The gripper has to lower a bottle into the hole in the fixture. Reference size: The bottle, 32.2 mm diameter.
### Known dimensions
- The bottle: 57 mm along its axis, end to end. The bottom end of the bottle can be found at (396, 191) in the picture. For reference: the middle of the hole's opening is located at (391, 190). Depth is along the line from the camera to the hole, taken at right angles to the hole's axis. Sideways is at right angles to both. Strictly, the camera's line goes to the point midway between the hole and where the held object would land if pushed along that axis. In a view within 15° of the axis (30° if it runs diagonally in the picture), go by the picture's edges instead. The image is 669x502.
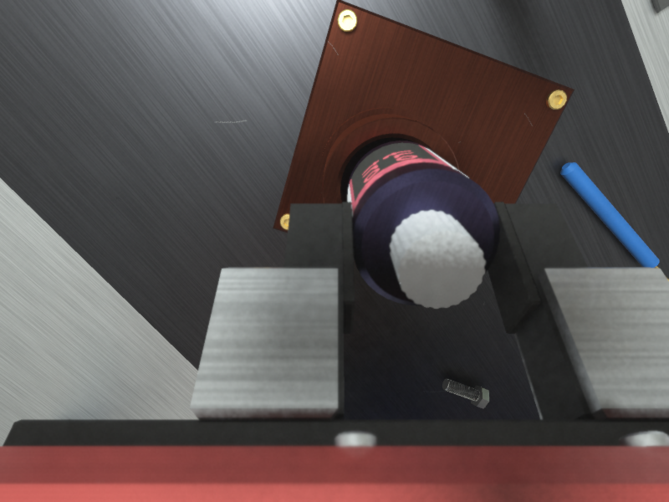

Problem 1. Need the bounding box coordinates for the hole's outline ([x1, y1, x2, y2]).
[340, 138, 442, 237]

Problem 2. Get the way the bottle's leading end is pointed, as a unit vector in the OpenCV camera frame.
[0.00, -0.39, 0.92]

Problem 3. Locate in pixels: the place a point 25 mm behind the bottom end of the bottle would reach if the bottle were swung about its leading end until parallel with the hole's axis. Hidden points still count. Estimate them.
(410, 213)

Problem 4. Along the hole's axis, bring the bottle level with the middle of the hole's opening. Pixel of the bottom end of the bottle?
(396, 189)
